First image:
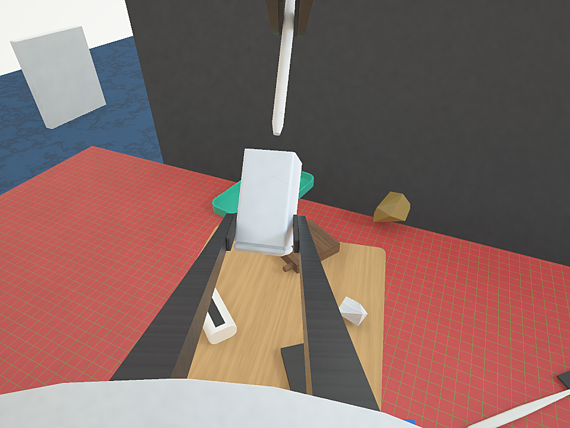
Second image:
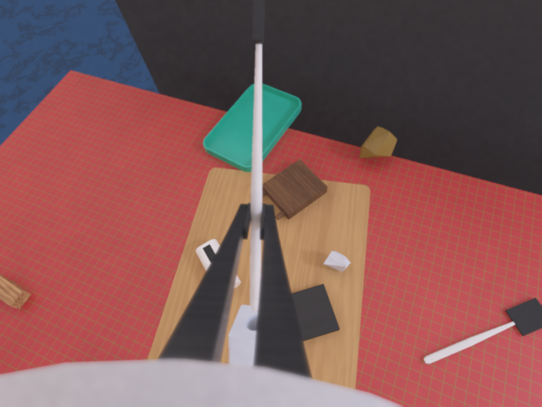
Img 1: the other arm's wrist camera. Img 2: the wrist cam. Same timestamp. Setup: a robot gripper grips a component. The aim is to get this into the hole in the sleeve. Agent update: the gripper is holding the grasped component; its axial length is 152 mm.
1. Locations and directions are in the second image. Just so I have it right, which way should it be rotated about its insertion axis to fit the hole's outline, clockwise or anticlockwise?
Clockwise

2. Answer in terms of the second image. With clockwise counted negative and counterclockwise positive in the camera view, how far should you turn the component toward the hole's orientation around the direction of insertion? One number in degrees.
-10°

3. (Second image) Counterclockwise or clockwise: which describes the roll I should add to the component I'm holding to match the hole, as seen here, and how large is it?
Clockwise, 10°.
